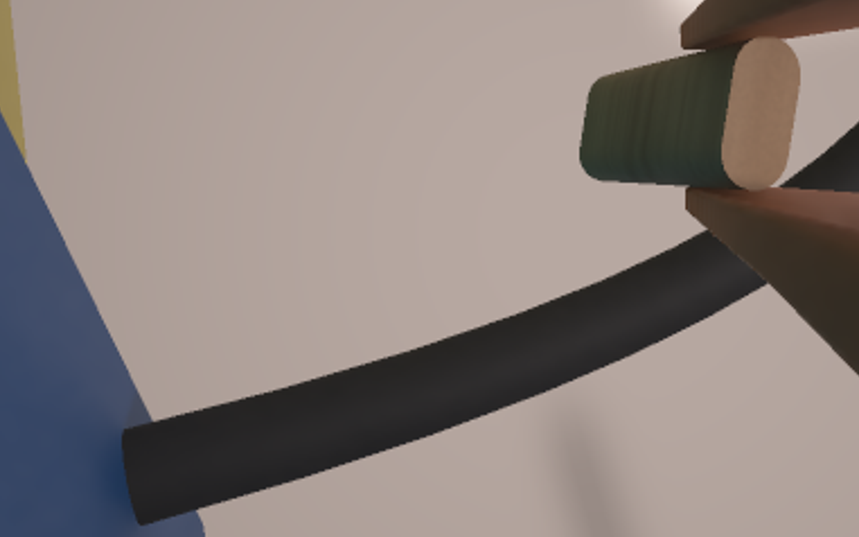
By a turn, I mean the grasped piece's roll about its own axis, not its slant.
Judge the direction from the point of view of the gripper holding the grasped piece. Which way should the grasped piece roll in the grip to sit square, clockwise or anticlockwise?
Anticlockwise

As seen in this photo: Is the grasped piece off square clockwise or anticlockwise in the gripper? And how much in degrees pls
13° clockwise

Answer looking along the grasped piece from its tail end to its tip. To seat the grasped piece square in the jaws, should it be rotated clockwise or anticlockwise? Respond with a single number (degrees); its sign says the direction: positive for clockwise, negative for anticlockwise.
-13

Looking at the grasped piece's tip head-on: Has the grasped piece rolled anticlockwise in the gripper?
Yes
